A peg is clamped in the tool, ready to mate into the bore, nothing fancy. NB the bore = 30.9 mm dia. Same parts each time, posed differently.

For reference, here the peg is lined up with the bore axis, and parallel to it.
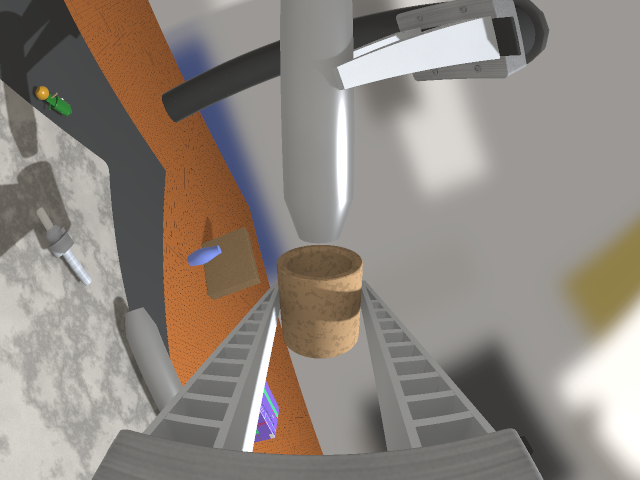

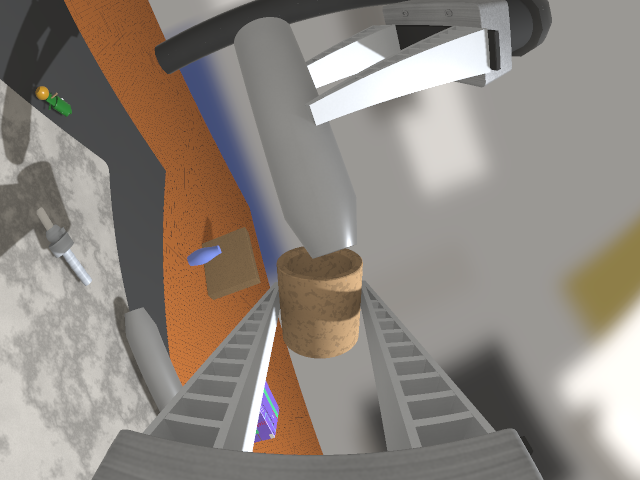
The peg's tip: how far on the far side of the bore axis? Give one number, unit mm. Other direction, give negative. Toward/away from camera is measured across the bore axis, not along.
-18
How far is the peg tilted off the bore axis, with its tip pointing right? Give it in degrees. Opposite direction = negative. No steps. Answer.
18
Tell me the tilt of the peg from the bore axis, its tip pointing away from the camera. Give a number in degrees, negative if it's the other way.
-24
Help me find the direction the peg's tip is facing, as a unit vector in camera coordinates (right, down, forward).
[0.31, 0.95, -0.07]

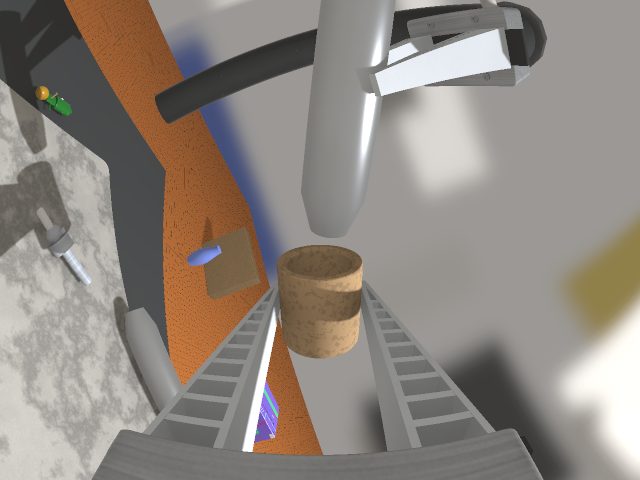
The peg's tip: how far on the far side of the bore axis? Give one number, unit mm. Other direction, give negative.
12
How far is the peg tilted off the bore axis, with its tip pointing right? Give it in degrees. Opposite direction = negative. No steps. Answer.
-7
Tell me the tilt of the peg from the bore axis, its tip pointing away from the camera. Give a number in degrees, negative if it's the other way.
9
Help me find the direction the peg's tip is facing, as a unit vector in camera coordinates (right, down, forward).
[-0.11, 0.86, 0.49]

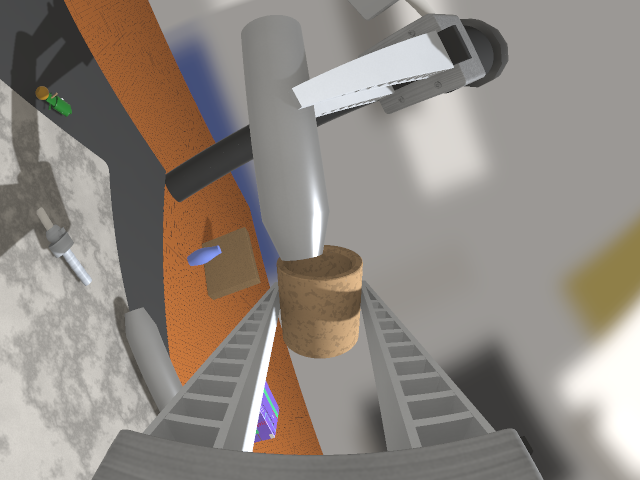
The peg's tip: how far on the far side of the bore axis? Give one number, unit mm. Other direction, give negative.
-4
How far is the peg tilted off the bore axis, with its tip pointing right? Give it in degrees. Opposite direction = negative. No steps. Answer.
7
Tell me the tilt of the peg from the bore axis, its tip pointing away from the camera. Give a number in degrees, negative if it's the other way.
-15
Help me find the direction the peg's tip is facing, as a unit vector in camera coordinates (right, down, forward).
[0.14, 0.99, 0.10]
